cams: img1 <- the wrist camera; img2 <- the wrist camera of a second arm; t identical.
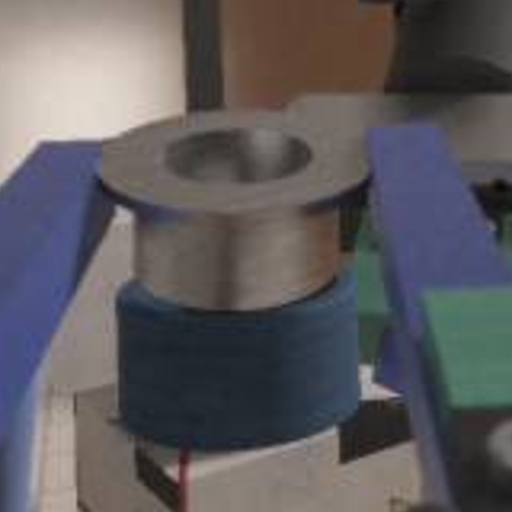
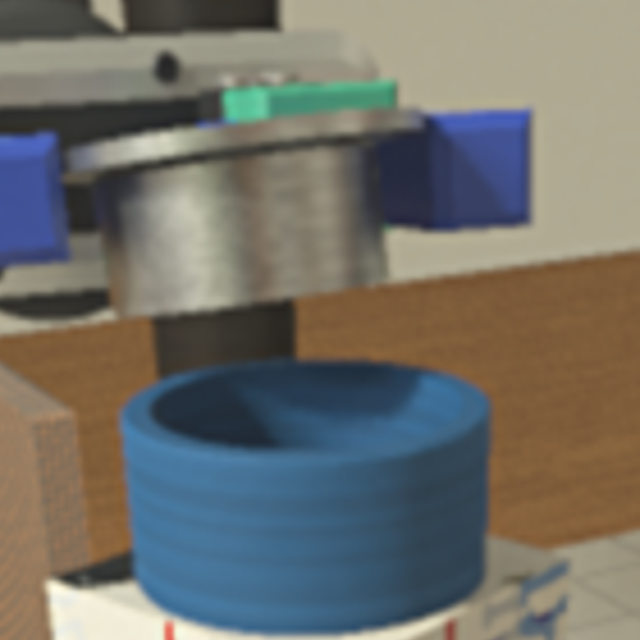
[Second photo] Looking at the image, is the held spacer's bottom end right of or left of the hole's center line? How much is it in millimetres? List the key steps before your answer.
Bottom at [252, 297], hole at [306, 403]
Gap along the axis ≈ 7.9 mm
Pushed straight in, it lands at [255, 368]
Its miss has a component of 49.5 px left
Scale that way ≈ 8.92 px/mm
Offset = 49.5 / 8.92 = 5.5 mm
Final answer: left, 5.5 mm

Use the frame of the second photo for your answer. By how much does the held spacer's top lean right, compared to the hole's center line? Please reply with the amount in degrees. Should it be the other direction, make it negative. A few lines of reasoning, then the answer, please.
Bottom at [252, 297]
10 mm back along its center line: [238, 202]
If it were straight, that would be at [247, 202]
The difference has a component of 9.2 px left
At about 9.06 px/mm, that's 9.2 / 9.06 = 1.0 mm
Its top leans asin(1.0 / 10) = 6° that way, so its bottom points right
Final answer: -6

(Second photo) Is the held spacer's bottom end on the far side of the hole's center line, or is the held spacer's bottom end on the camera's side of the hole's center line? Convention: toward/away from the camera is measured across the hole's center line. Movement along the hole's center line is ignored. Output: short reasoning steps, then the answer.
The second photo: bottom at [252, 297], hole at [306, 403]
The first photo: bottom at [236, 259], hole at [236, 283]
Let g be the gap along the axis, d the offset away from the second photo's camera, and s the offset to the right in the second photo
s ≈ -5.5 mm
In the second photo it looks 11.6 mm out along the axis: 0.96 g + 0.26 d = 11.6
In the first photo it looks 3.4 mm out along the axis: 0.97 g - 0.24 d + 0.09 s = 3.4
Solving: g = 7.9 mm, d = 15.6 mm
Final answer: far side

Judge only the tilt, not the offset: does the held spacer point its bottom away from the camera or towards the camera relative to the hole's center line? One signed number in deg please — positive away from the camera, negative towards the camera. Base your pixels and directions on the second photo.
-10

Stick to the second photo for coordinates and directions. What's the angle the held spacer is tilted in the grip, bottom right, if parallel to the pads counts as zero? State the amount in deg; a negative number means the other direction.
3

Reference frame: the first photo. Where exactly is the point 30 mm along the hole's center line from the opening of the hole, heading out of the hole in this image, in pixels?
[229, 101]

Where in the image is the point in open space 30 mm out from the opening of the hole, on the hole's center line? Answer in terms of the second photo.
[296, 94]

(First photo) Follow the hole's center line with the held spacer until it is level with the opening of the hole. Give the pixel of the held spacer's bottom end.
[238, 312]
